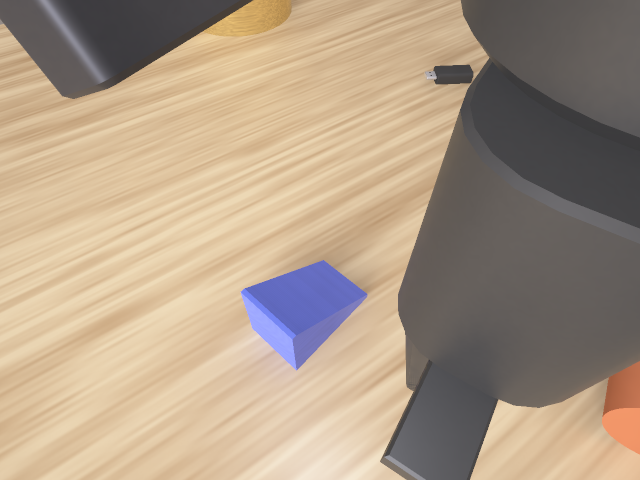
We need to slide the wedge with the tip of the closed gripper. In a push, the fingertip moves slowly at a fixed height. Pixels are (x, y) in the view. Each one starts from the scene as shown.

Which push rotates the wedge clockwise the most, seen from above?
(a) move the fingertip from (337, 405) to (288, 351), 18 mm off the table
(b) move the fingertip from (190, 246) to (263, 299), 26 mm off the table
(a)

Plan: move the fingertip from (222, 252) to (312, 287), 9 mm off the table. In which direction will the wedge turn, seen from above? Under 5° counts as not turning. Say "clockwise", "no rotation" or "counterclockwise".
clockwise

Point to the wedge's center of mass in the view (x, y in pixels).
(300, 310)
